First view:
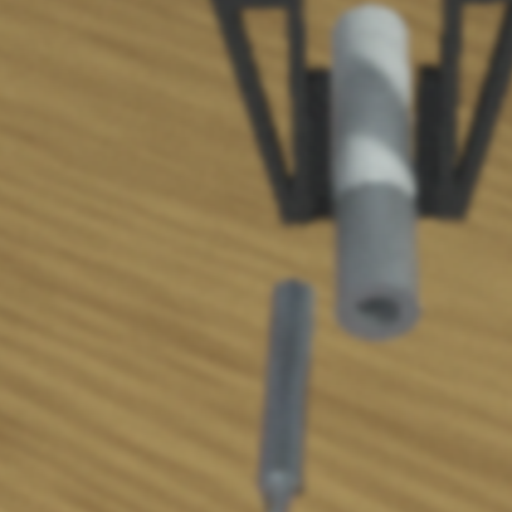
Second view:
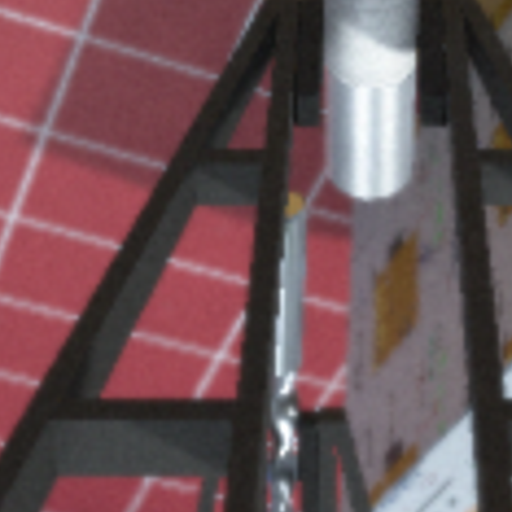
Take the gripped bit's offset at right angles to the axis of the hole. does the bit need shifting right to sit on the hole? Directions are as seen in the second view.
yes
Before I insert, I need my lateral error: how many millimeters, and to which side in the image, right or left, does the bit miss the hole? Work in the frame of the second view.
9 mm, left
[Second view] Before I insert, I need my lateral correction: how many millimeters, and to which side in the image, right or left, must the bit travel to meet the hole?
9 mm, right
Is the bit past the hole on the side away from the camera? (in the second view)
No
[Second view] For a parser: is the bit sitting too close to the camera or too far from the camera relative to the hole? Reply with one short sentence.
It is too close to the camera.
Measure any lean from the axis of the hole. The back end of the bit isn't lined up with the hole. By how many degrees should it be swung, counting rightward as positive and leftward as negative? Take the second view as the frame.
+3°
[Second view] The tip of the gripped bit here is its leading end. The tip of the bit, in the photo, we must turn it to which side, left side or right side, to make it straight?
left
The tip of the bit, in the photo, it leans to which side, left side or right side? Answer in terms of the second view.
right
